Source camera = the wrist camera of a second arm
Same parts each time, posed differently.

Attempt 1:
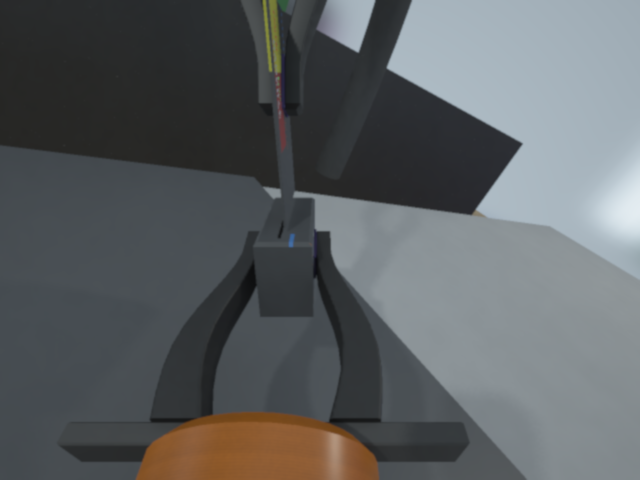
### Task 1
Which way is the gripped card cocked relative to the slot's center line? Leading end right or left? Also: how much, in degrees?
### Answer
2.0° right
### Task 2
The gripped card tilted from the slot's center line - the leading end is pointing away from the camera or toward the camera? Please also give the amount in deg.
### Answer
1.3° away
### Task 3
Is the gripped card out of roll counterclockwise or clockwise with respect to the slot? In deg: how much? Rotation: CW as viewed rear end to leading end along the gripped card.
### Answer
0.1° clockwise
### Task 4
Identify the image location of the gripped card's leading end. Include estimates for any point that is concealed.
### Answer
(290, 206)
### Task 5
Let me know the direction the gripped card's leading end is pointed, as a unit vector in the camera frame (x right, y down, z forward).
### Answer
[0.03, 0.88, 0.46]

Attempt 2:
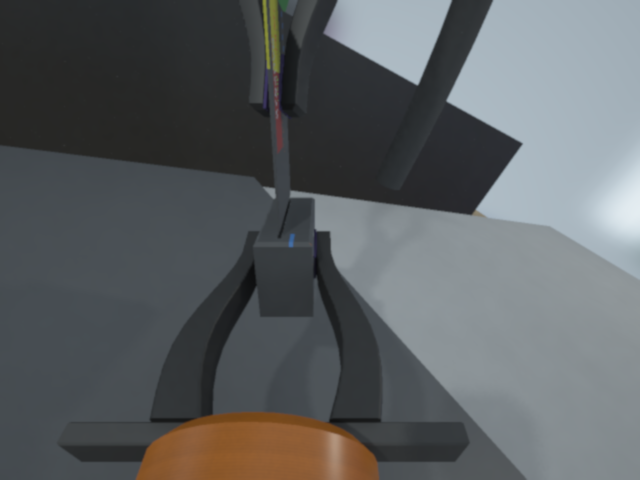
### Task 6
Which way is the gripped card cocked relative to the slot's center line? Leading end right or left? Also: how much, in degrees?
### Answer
0.0°
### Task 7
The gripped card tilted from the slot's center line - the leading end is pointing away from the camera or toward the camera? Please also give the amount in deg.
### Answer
0.0°
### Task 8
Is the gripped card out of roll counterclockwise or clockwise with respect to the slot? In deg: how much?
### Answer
0.0°
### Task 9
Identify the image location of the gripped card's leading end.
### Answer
(285, 210)
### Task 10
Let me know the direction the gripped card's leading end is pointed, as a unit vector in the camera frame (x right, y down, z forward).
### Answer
[0.00, 0.90, 0.44]

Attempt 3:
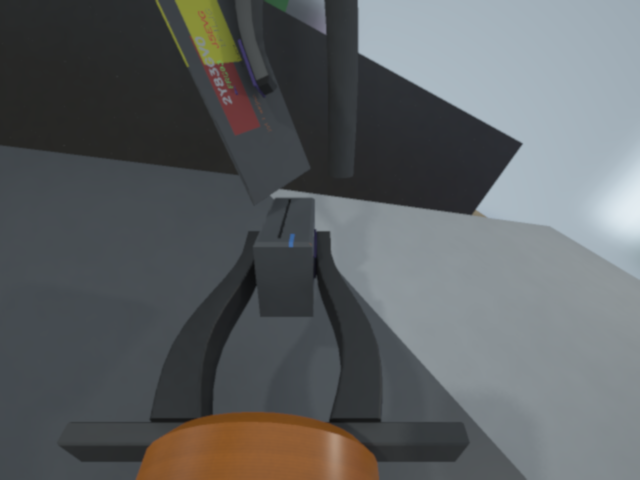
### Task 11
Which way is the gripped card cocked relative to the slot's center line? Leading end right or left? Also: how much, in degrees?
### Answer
20.5° right
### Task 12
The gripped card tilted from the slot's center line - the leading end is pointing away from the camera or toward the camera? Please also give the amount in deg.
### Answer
6.1° toward
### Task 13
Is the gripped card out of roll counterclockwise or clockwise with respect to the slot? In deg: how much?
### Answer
28.2° clockwise
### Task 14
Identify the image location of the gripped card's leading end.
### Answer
(285, 185)
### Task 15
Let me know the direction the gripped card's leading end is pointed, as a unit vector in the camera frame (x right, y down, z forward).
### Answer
[0.36, 0.86, 0.36]

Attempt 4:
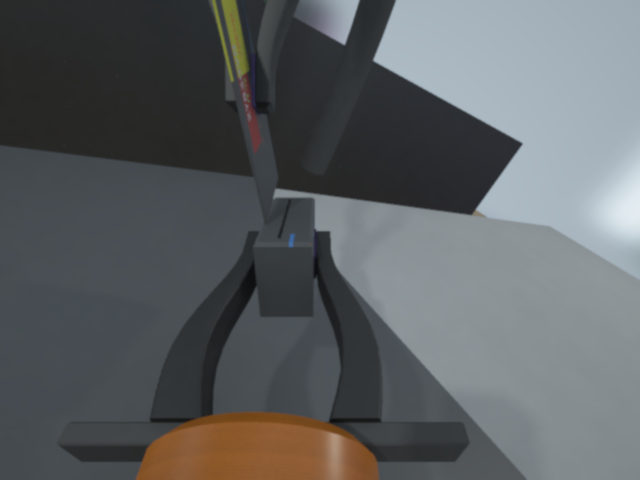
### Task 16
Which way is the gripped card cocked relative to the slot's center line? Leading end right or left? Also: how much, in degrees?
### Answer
7.0° right
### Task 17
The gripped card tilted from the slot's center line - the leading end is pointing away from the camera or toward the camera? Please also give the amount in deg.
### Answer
8.4° away
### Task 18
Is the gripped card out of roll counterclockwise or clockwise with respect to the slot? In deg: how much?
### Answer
0.0°
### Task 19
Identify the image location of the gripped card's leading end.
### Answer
(272, 198)
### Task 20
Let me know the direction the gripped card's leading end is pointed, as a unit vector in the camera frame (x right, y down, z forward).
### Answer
[0.10, 0.81, 0.58]

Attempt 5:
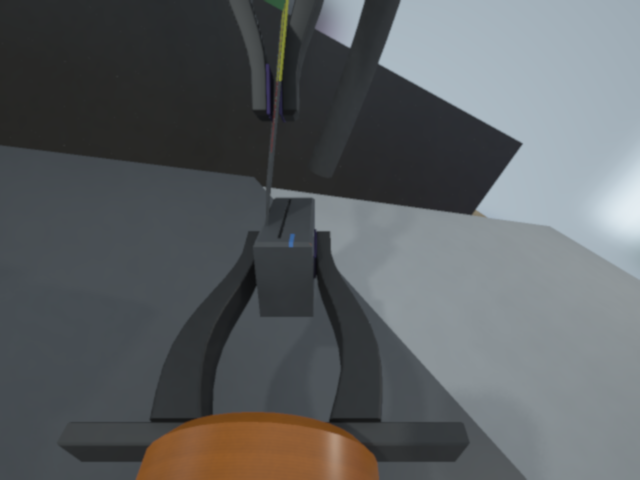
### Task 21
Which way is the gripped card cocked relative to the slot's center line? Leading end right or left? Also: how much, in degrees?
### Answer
8.9° left
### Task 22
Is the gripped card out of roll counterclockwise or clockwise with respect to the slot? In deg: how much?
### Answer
8.6° counterclockwise
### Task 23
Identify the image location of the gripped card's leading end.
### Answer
(266, 206)
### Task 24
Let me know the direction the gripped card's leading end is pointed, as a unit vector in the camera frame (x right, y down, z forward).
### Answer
[-0.16, 0.89, 0.42]

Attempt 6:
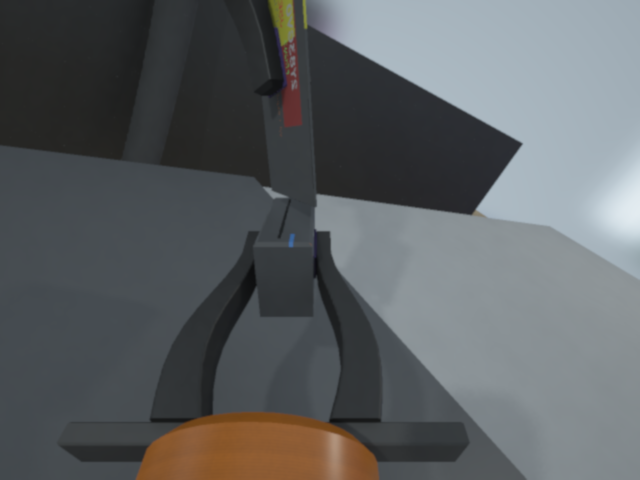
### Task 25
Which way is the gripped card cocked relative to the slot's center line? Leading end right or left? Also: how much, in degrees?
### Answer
2.3° right
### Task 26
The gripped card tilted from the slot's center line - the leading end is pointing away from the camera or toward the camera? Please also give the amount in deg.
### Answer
7.2° toward
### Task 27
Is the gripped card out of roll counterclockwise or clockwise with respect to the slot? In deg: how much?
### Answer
26.6° counterclockwise
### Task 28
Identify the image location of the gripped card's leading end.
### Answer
(290, 197)
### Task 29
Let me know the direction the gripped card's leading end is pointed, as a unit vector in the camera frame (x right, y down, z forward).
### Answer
[0.05, 0.94, 0.33]

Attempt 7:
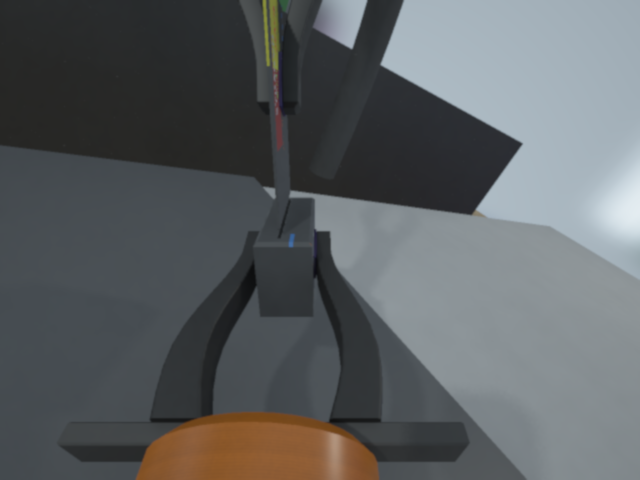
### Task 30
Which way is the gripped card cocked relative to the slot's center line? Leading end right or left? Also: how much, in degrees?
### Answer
0.0°
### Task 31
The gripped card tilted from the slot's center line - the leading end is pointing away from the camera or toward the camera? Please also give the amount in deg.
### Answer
0.0°
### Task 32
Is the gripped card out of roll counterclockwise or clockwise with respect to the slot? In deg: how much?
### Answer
0.0°
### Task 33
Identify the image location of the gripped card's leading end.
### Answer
(284, 208)
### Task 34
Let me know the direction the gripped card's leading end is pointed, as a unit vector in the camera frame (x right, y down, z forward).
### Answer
[0.00, 0.90, 0.44]

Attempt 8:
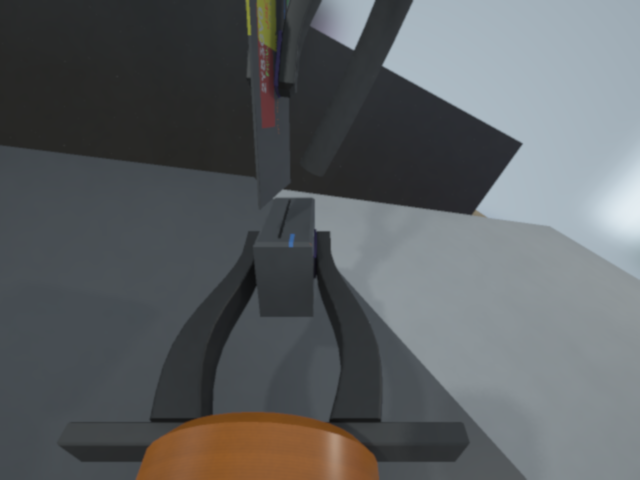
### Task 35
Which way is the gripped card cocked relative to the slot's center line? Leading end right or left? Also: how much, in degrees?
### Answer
1.5° left
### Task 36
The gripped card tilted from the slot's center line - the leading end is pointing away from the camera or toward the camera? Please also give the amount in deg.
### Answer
2.8° toward
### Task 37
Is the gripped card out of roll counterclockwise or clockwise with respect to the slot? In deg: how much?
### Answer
7.9° clockwise
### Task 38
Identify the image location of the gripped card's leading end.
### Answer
(276, 194)
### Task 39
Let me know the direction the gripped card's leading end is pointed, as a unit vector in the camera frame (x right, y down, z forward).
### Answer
[-0.02, 0.92, 0.39]
